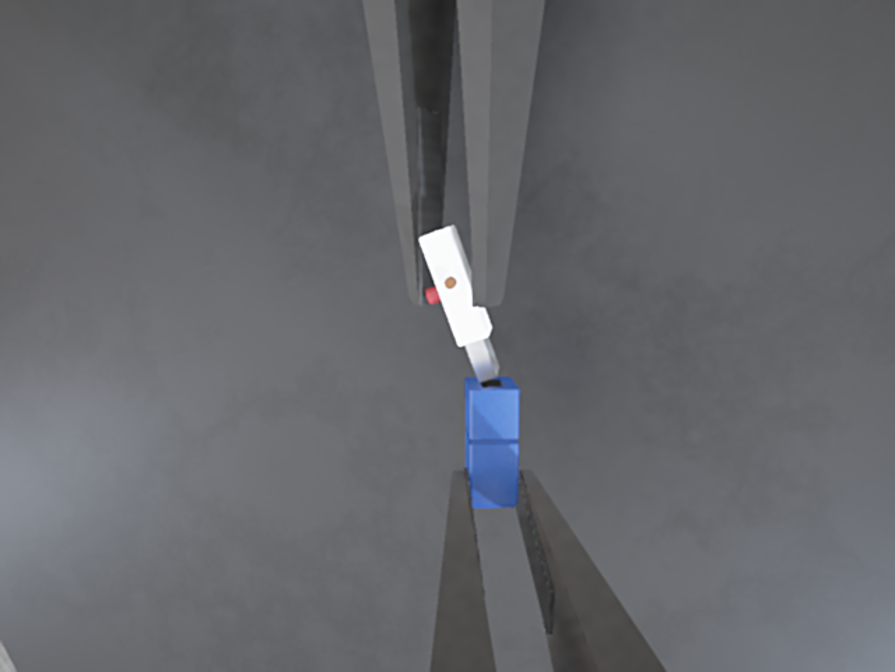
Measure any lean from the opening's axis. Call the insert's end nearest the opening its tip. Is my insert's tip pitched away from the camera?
Yes.
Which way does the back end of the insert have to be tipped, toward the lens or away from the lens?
Away from the lens
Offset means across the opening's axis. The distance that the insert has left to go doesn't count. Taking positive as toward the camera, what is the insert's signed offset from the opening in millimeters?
-3 mm
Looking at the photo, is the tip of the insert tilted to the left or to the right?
To the right.
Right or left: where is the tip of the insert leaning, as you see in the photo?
right
